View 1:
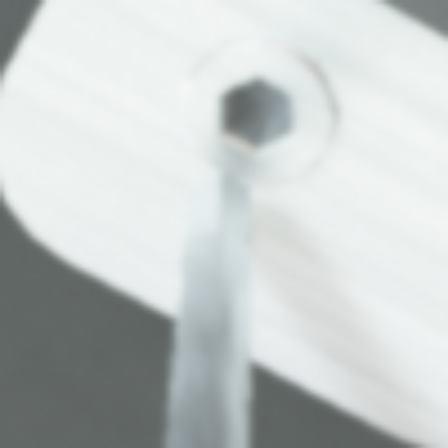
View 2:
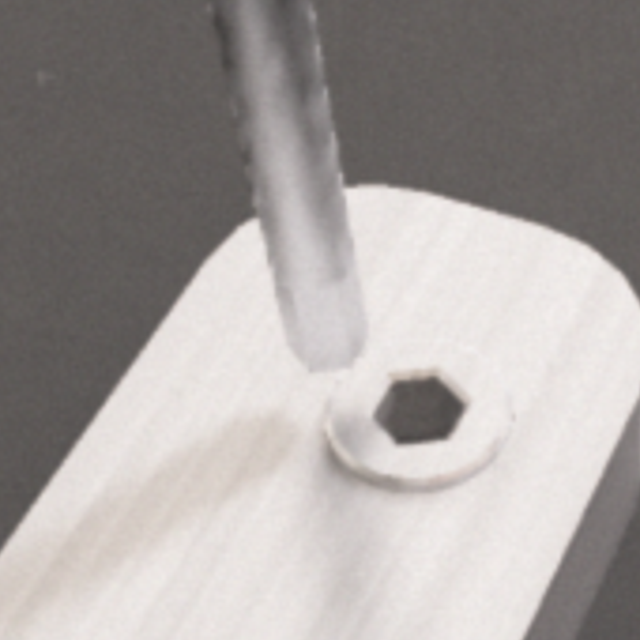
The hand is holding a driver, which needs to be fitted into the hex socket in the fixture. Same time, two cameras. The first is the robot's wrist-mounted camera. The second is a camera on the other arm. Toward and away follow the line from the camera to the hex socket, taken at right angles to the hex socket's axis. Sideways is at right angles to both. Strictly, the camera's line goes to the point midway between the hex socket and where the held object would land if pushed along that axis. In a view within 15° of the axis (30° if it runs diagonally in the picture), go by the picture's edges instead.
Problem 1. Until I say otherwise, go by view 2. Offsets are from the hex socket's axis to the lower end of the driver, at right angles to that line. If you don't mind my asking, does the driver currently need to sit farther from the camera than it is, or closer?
closer
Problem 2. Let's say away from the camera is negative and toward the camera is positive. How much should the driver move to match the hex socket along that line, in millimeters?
+2.3 mm
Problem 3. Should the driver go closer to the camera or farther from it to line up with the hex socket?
Closer
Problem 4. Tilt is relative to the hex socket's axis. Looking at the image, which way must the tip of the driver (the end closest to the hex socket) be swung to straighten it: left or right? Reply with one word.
left
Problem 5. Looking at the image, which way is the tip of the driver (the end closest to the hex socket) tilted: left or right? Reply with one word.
right
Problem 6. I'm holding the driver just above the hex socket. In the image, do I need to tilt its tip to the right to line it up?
No
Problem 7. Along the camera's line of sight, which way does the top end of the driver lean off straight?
Toward the camera
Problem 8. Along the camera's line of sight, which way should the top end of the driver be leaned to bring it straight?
Away from the camera
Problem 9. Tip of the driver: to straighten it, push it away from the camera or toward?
Toward
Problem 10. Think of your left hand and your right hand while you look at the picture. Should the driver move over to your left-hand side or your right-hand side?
It should move over to the right-hand side.
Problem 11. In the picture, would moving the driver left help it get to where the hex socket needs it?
No
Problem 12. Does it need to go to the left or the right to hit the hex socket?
right
